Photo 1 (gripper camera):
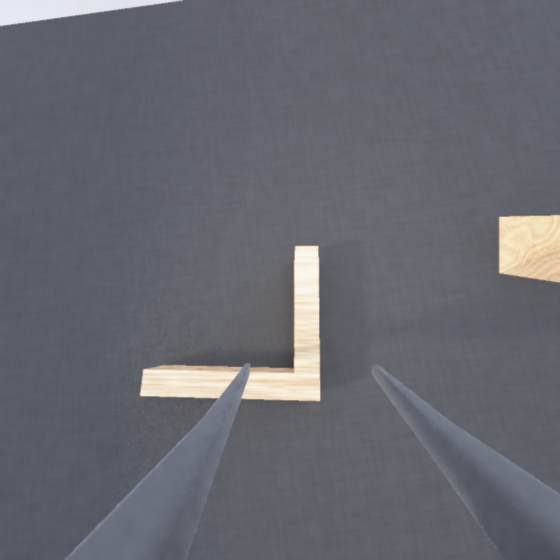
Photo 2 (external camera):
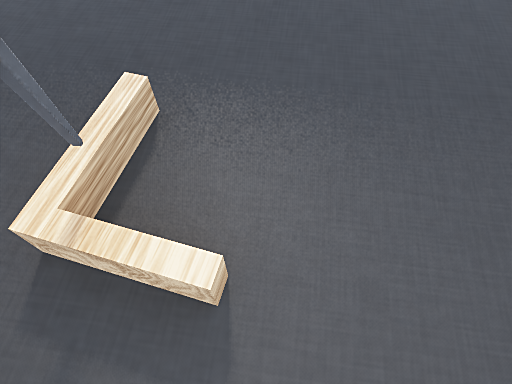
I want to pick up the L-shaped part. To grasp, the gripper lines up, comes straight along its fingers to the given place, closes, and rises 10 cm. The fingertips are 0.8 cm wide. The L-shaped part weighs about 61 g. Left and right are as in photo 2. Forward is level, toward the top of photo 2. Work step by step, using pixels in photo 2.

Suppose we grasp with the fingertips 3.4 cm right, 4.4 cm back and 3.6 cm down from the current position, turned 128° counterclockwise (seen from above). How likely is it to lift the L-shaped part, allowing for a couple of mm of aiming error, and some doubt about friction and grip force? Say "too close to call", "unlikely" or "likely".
Open fingertips: [35, 364] and [193, 299]
Their height above the table: 1.3 cm
Way in: a finger hits the L-shaped part at [194, 290].
Answer: unlikely
